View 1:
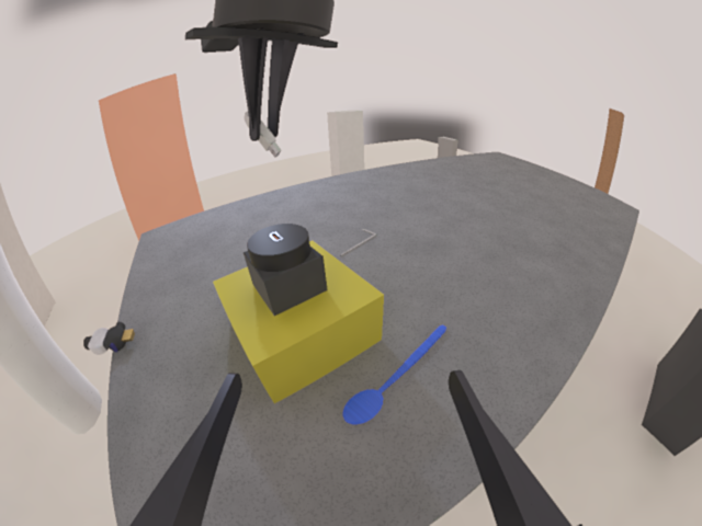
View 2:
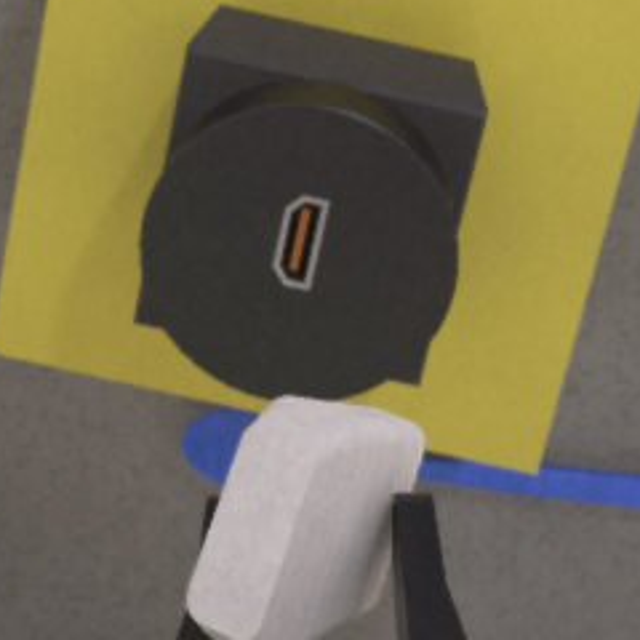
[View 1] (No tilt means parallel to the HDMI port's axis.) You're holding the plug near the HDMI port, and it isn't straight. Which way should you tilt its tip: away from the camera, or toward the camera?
away

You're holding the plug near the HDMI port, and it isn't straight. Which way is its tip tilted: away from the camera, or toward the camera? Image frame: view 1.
toward

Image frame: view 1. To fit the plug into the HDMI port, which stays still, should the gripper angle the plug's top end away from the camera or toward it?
Angle the top end 22 degrees toward the camera.

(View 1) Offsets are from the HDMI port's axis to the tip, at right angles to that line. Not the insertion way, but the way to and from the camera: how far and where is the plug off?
7.7 mm too far from the camera

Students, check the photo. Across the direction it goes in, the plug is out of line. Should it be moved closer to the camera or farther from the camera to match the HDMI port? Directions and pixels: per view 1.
Closer

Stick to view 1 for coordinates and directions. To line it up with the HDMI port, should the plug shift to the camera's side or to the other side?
the camera's side

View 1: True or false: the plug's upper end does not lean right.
true

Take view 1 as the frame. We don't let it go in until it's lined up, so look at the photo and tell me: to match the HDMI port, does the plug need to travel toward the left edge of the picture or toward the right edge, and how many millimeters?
Toward the left edge, 13.4 mm

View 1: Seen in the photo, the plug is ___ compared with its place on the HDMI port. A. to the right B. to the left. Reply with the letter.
A
